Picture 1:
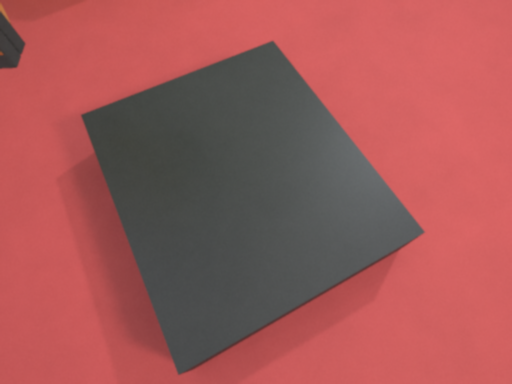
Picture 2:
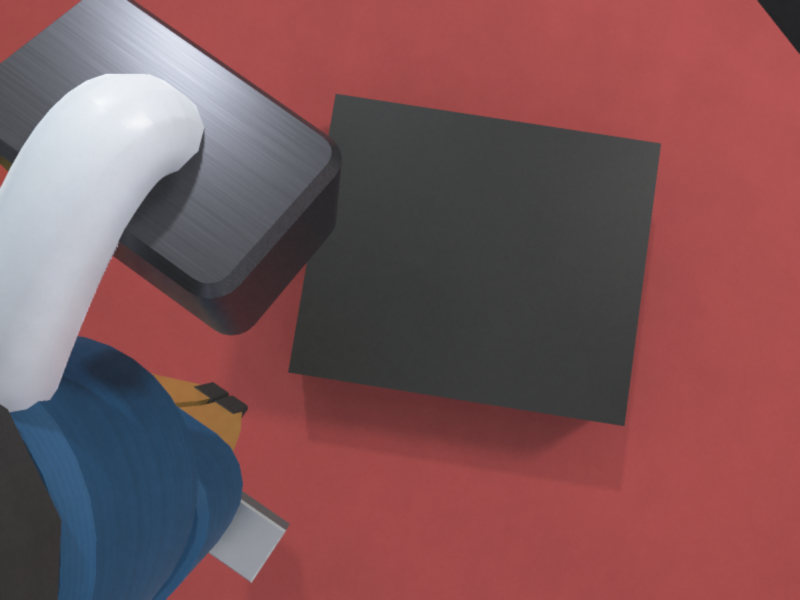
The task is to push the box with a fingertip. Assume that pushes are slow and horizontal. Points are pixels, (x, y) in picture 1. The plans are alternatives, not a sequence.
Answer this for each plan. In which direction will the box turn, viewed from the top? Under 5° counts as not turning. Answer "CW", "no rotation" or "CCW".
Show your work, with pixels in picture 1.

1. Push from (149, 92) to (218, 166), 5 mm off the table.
Center of mass: (238, 181)
The line of the push goes through the center of mass.
That leaves almost no lever to turn it.
Answer: no rotation

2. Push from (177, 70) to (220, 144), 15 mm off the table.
Center of mass: (238, 181)
Looking along the push, its line passes 2 mm left of the center of mass.
That leaves almost no lever to turn it.
Answer: no rotation
